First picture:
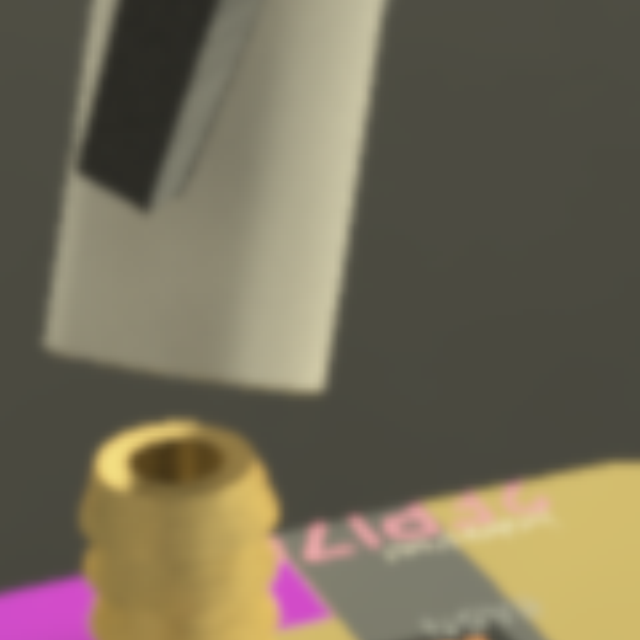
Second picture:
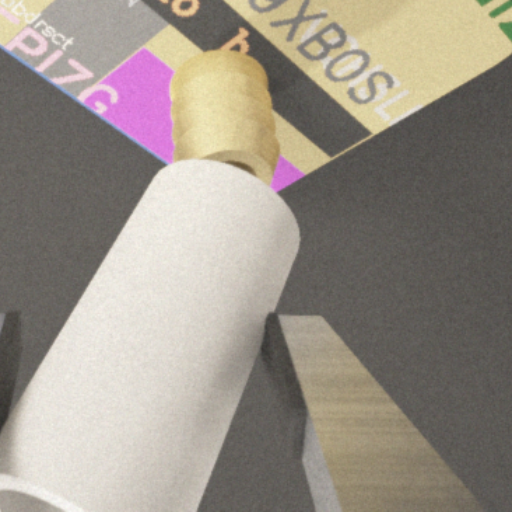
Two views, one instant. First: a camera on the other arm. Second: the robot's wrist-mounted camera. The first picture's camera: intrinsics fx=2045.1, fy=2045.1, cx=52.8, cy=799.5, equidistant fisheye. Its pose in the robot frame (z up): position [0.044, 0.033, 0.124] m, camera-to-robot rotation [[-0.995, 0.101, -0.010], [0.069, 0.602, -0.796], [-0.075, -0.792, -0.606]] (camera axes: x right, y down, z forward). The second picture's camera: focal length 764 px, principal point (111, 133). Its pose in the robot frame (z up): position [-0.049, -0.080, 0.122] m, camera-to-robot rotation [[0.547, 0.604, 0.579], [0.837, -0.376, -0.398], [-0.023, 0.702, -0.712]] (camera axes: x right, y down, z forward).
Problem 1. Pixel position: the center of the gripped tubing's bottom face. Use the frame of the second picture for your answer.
(222, 218)

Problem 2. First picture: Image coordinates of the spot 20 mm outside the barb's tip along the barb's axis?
(163, 231)

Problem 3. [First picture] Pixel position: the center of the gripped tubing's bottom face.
(183, 369)

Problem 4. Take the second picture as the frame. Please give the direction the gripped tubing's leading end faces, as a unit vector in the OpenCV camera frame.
[0.44, -0.63, 0.64]

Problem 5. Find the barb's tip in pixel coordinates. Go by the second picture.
(228, 179)

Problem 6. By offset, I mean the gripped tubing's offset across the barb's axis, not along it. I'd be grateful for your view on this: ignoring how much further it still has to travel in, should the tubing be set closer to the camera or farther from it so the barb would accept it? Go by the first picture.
closer

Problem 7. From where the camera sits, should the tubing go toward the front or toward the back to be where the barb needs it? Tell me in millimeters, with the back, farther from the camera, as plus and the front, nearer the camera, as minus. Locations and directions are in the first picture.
-1.3 mm

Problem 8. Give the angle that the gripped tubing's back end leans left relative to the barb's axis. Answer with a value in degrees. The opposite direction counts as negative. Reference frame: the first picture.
-11

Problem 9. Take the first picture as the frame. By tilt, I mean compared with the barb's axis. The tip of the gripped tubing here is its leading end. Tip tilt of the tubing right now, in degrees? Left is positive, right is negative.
+11°

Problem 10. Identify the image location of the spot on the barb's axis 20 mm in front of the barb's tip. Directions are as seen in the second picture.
(242, 295)

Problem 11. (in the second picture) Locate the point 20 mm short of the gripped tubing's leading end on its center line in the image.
(166, 331)

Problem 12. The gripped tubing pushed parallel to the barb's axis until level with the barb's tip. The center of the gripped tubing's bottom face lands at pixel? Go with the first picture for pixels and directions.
(187, 452)

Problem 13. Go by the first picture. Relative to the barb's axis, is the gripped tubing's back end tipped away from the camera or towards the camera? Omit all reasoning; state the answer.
Away

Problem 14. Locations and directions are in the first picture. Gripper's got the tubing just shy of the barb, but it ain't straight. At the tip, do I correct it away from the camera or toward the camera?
Away

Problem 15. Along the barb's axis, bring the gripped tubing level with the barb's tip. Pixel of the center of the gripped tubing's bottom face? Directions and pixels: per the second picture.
(218, 178)

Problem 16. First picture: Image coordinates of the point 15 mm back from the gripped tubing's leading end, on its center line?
(211, 184)

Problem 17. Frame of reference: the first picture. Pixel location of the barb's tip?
(175, 460)

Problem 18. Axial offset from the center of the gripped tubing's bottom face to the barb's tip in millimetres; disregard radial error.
7.5 mm

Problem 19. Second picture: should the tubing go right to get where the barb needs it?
yes

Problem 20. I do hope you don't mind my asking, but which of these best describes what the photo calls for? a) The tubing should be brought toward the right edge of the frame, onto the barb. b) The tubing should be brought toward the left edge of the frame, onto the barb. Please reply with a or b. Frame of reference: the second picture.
a
